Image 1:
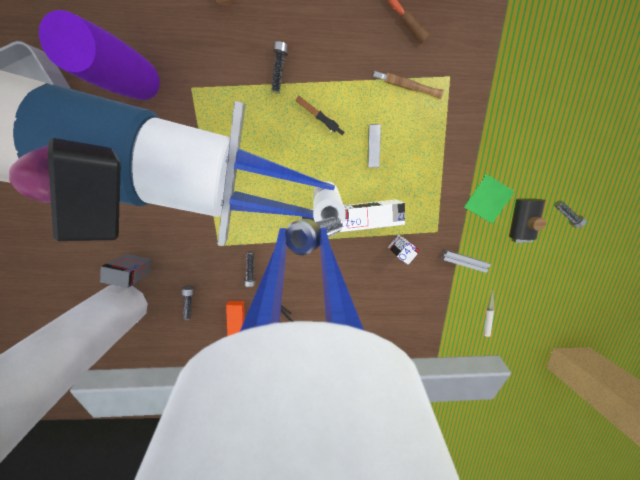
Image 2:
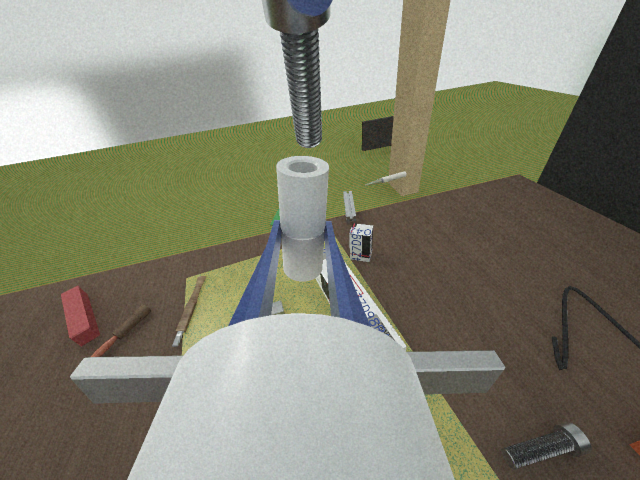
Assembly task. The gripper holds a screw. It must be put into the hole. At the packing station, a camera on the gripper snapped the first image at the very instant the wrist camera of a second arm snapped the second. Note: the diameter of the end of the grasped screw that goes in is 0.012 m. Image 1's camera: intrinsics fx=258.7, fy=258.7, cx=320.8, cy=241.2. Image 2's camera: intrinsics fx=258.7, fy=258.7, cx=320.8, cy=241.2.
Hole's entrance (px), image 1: [329, 215]
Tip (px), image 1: [335, 224]
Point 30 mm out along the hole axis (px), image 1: [332, 229]
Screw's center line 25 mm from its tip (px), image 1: [321, 230]
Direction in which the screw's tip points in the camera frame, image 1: [0.39, -0.19, 0.90]
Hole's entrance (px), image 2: [302, 165]
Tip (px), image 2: [309, 138]
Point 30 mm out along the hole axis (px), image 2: [302, 91]
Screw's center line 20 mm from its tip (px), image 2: [305, 97]
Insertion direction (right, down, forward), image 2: [-0.04, 0.77, 0.63]
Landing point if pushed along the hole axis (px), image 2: [308, 162]
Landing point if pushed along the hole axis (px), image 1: [334, 219]
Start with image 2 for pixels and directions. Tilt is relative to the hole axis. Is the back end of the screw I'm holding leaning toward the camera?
Yes.
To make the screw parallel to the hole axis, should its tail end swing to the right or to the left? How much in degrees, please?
Right, 5 degrees
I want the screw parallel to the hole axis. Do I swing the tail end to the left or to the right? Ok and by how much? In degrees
Right, 5 degrees
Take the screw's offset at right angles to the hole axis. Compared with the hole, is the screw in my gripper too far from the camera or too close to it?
It's too far from the camera.
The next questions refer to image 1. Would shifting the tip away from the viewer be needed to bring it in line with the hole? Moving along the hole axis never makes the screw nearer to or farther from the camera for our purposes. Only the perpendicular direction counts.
No
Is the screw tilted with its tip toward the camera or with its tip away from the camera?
It's tilted 17° with its tip away from the camera.
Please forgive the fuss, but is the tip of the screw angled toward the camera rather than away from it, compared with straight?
No
